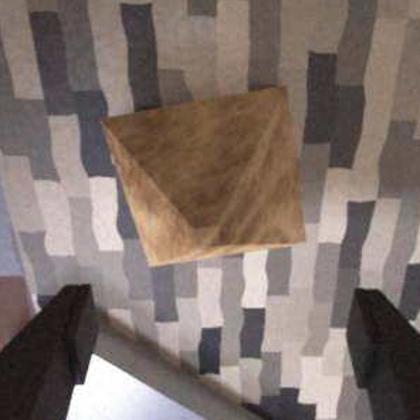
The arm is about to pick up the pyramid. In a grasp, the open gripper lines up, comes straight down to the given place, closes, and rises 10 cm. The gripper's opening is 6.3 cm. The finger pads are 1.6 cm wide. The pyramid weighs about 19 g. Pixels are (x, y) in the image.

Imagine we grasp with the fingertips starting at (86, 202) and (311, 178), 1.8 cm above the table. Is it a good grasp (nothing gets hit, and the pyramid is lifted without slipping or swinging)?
No.
